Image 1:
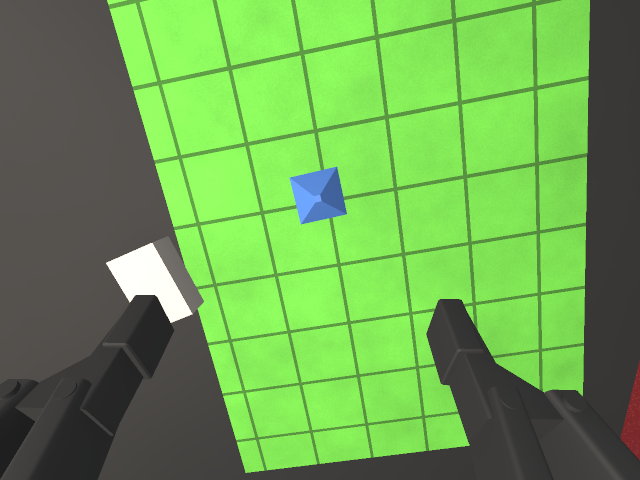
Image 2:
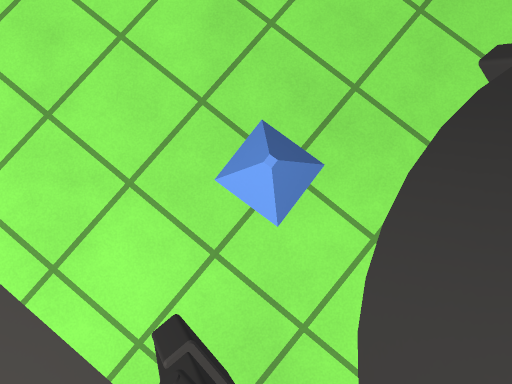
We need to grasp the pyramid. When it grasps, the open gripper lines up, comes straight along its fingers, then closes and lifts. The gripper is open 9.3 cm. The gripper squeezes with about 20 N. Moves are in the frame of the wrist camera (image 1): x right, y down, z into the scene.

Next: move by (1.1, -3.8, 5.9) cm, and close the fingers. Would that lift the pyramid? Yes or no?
No

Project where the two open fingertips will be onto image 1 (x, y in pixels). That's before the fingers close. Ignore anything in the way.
(241, 218) and (410, 219)

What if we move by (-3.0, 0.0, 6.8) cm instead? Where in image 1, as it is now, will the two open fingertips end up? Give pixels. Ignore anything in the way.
(175, 284) and (334, 286)

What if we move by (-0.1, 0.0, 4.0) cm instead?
(207, 293) and (399, 295)
